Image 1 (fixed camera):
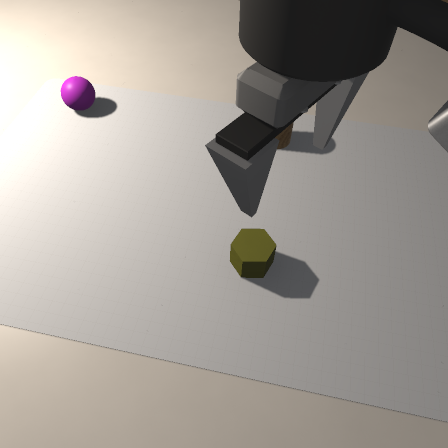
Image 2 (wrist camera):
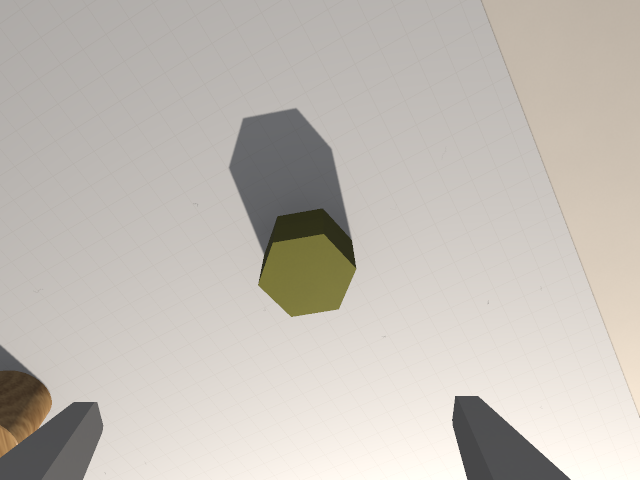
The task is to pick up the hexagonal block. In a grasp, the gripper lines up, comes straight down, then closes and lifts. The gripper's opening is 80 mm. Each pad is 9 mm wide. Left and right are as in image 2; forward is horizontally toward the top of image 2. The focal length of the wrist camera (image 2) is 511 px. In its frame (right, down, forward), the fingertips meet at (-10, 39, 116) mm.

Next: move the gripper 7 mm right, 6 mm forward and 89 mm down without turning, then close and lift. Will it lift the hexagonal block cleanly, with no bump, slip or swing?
No

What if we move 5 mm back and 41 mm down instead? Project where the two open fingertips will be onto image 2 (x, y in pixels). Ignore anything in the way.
(155, 328) and (418, 324)

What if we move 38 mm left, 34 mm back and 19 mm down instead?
(14, 457) and (293, 453)
